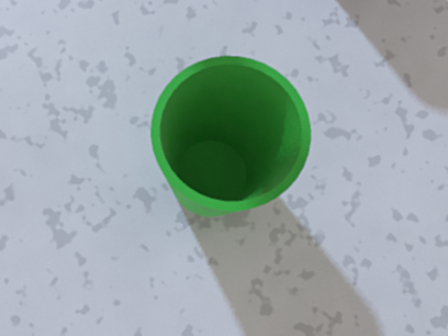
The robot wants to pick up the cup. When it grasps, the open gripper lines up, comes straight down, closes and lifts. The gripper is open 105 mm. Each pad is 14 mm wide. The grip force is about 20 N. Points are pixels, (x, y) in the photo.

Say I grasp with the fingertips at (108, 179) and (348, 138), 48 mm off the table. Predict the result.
It's held firmly, and lifts cleanly.
